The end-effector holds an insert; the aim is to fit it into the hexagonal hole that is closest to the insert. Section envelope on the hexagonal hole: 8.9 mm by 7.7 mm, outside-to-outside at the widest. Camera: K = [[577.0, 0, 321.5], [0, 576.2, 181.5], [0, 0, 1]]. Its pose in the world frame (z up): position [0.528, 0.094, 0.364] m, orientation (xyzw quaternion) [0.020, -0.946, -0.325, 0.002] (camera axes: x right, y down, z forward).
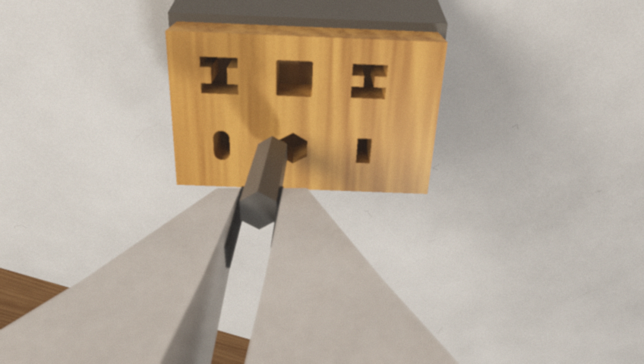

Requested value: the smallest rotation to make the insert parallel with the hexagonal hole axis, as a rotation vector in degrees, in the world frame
[-3, 0, 0]
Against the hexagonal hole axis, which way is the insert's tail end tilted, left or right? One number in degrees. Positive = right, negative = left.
-1
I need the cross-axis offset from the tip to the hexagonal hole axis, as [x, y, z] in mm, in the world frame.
[-4.8, 1.6, 0.4]
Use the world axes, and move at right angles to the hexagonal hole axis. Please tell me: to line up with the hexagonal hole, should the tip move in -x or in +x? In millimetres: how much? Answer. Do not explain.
4.8 mm -x
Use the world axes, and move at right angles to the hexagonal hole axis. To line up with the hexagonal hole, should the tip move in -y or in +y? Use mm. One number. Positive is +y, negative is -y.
1.6
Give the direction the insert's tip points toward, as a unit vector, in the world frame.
[-0.01, 0.26, -0.96]
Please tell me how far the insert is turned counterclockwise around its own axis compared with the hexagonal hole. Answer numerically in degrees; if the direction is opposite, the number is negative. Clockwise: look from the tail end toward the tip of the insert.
2
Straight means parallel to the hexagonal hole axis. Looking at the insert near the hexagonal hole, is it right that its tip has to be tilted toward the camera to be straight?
Yes
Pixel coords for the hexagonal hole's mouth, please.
(292, 148)
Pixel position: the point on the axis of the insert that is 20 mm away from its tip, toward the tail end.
(265, 181)
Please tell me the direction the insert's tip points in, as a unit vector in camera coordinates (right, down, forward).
[0.00, -0.39, 0.92]
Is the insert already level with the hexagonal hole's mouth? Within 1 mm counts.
No
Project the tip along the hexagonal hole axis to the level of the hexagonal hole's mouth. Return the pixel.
(274, 141)
